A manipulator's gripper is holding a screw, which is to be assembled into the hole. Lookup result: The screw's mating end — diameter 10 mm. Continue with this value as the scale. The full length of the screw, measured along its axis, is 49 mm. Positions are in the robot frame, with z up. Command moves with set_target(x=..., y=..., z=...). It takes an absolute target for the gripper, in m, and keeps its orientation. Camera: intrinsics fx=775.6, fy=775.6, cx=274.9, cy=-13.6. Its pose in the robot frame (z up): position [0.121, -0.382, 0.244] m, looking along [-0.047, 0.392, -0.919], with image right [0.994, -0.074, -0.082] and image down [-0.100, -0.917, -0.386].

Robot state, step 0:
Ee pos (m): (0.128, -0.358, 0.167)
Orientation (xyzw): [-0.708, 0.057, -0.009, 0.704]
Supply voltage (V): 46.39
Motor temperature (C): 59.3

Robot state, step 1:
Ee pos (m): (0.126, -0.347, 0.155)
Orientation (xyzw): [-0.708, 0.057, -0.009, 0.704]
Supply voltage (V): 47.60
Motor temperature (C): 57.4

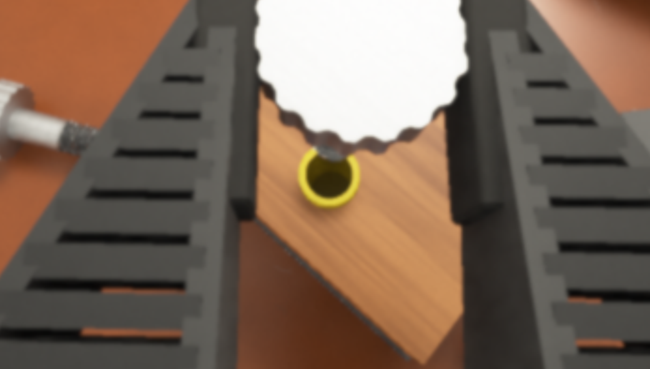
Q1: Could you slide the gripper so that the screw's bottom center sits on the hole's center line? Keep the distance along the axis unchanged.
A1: set_target(x=0.124, y=-0.347, z=0.155)
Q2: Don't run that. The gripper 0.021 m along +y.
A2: set_target(x=0.126, y=-0.326, z=0.155)
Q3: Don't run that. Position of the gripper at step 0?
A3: (0.128, -0.358, 0.167)
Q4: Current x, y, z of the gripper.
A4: (0.126, -0.347, 0.155)
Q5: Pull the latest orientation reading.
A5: [-0.708, 0.057, -0.009, 0.704]
